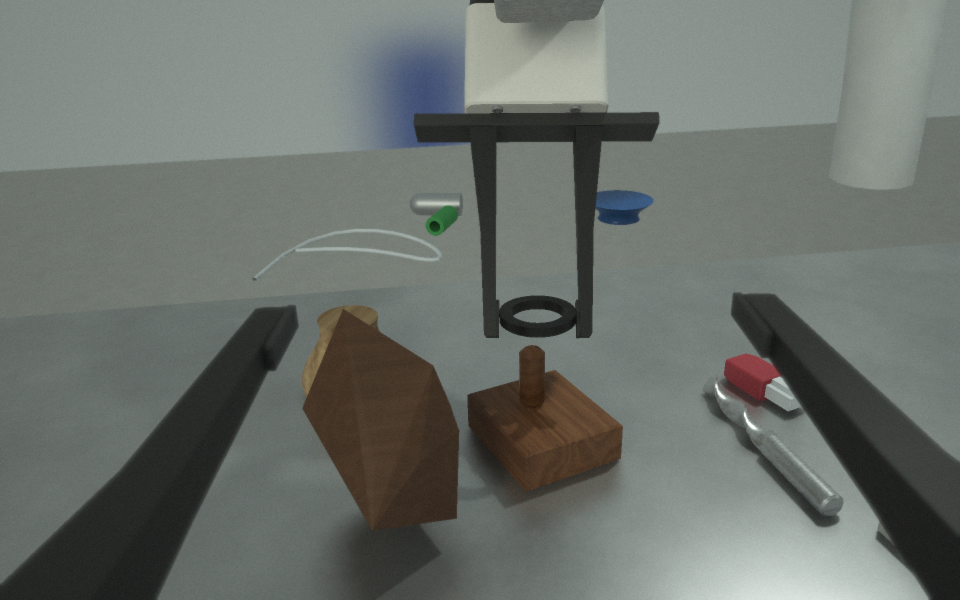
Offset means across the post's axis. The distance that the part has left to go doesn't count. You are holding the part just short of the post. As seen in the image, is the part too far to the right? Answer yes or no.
Yes
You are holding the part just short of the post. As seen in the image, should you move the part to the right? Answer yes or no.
No
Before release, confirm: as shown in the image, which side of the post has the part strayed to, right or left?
Right
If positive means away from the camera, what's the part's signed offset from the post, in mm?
+4 mm
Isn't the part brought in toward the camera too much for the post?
No
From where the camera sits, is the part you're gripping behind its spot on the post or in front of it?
Behind
